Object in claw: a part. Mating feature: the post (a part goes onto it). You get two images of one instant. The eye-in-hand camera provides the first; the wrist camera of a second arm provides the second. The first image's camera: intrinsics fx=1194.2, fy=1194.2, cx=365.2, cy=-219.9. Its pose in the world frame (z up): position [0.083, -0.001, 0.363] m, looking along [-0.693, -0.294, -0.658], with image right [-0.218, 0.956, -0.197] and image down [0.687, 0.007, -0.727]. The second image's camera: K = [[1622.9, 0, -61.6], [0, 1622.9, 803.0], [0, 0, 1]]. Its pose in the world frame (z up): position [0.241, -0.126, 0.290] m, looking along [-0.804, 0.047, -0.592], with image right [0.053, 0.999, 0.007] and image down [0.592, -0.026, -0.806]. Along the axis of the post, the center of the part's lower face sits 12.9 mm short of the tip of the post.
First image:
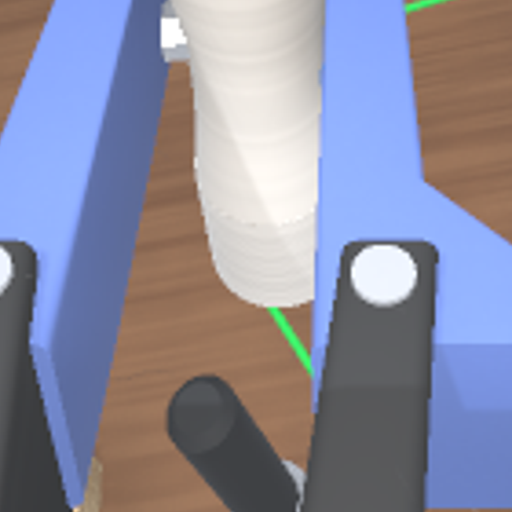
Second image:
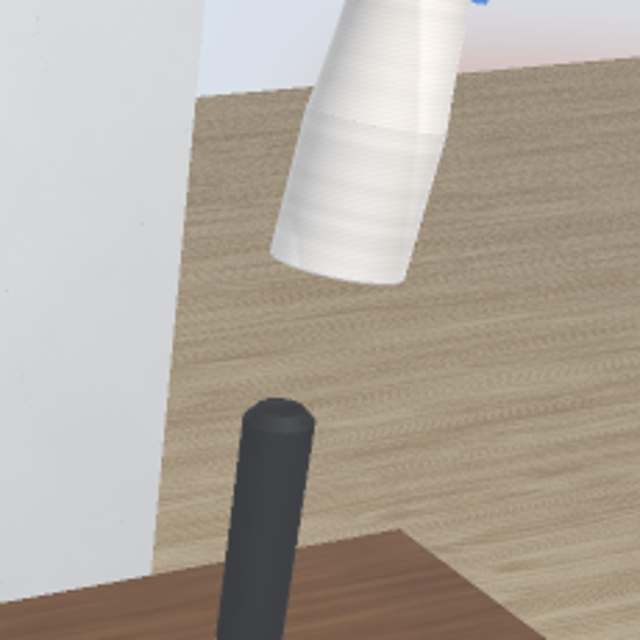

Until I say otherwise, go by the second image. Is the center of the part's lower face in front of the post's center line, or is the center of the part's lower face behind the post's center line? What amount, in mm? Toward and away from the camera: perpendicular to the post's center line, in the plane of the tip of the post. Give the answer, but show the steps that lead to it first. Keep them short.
The second image: leading end at (336, 267), post at (280, 407)
The first image: leading end at (283, 239), post at (197, 408)
Let g be the gap along the axis, d the offset away from the second image's camera, and s the offset to the right in the second image
s ≈ 4.7 mm
In the second image it looks 19.6 mm out along the axis: 0.93 g + 0.38 d = 19.6
In the first image it looks 20.8 mm across the axis (right is positive): 0.95 d + 0.33 s = 20.8
Solving: g = 12.8 mm, d = 20.3 mm
Final answer: 20.3 mm behind
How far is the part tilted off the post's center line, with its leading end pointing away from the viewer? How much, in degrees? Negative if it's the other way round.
-8
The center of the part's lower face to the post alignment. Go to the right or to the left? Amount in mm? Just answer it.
4.7 mm left
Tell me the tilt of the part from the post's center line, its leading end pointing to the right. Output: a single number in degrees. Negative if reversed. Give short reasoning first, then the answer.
Leading end at (336, 267)
30 mm back along its center line: (399, 32)
If it were straight, that would be at (371, 33)
The difference has a component of 28.4 px to the right
At about 7.91 px/mm, that's 28.4 / 7.91 = 3.6 mm
Its top leans asin(3.6 / 30) = 7° that way, so its leading end points to the left
Final answer: -7
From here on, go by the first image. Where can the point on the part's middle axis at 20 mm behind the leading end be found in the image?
(271, 152)
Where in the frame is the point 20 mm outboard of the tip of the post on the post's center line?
(149, 345)
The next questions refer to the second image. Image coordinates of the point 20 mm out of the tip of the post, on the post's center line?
(301, 258)
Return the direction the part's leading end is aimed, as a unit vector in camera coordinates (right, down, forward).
[-0.15, 0.85, 0.50]
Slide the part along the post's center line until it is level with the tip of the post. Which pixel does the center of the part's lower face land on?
(322, 356)
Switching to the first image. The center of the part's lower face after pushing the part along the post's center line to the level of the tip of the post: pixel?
(305, 283)
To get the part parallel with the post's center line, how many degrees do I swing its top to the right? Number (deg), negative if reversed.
-10
